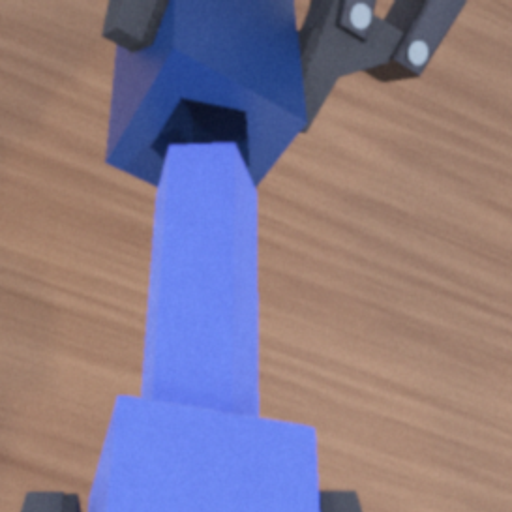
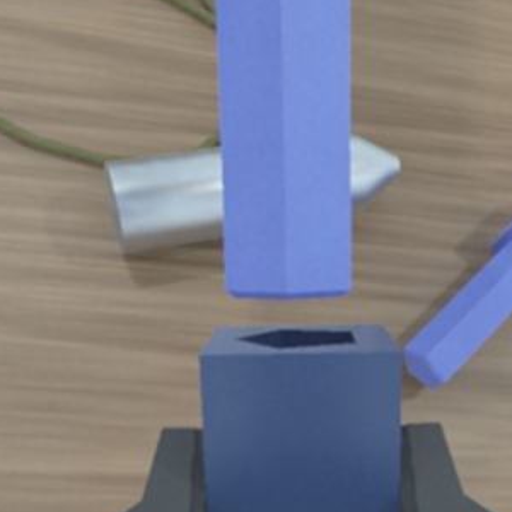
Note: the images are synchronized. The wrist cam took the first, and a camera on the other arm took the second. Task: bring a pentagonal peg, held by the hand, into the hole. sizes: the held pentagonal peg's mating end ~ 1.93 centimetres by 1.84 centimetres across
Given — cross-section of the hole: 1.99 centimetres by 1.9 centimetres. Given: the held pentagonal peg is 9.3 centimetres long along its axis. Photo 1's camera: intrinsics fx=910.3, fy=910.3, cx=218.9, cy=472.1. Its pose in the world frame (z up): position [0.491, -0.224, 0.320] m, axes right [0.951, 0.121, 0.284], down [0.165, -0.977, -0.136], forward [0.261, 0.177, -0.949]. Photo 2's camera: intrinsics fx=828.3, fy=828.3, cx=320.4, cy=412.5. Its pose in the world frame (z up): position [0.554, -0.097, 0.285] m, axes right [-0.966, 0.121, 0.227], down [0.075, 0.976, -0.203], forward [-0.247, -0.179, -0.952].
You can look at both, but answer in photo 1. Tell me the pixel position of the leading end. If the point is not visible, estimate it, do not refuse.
[205, 176]
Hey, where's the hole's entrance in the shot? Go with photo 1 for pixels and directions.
[204, 142]
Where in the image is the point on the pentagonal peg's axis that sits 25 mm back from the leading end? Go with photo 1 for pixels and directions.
[201, 272]
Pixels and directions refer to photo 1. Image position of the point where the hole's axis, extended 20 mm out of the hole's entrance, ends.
[204, 212]
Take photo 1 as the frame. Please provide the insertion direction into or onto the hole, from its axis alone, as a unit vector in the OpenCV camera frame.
[-0.01, -0.83, 0.56]
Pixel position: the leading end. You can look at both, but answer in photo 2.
[289, 296]
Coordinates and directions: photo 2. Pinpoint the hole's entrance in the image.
[300, 338]
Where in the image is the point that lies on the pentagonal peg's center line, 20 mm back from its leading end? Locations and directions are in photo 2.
[286, 165]
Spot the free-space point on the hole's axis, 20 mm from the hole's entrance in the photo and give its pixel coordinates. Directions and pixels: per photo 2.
[297, 207]
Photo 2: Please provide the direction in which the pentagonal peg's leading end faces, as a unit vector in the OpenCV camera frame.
[0.01, 0.98, 0.20]
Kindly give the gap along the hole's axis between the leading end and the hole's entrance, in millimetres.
6.3
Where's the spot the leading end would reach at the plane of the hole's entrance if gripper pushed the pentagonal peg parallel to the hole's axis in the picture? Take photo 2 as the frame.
[289, 335]
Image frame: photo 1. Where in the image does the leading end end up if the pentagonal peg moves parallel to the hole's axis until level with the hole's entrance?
[205, 155]
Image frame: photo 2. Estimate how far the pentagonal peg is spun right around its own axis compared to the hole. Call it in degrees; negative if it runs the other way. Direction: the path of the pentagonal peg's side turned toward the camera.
17
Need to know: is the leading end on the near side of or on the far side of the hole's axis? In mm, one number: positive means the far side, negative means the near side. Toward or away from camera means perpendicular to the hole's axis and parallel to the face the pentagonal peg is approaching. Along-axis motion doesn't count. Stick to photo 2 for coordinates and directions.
2.4
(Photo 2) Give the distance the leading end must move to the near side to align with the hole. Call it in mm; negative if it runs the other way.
2.4
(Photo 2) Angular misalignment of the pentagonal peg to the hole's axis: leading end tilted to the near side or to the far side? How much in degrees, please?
3 degrees to the near side
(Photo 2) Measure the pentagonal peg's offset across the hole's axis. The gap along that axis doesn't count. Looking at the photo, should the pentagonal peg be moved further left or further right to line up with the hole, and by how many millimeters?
Further right, 1.6 mm
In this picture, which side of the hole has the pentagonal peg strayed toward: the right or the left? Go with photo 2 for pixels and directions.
It has strayed toward the left.
